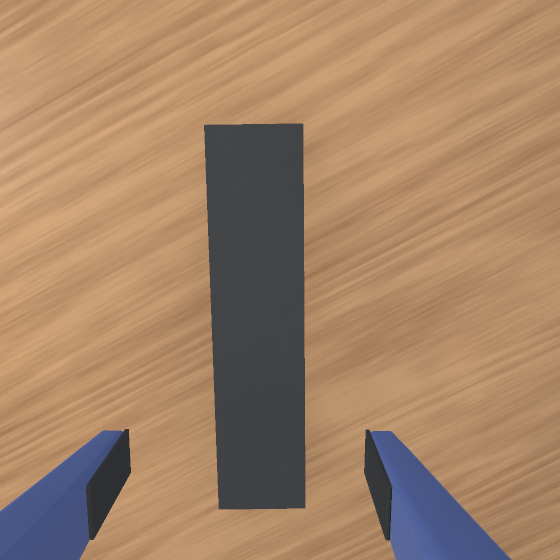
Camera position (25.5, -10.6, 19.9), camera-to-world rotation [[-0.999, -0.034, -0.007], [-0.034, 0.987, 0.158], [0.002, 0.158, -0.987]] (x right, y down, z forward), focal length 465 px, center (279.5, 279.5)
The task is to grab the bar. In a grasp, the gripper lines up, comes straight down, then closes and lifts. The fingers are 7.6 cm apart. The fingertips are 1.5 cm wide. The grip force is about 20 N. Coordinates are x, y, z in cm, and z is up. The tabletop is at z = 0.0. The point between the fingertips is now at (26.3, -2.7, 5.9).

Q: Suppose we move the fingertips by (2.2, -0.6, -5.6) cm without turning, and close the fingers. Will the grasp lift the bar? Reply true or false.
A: false

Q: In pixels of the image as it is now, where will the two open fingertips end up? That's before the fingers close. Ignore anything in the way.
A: (118, 370) and (291, 370)

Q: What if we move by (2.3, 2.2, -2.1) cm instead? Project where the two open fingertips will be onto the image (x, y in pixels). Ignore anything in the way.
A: (86, 473) and (288, 474)

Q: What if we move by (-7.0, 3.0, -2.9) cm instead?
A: (331, 489) and (522, 489)
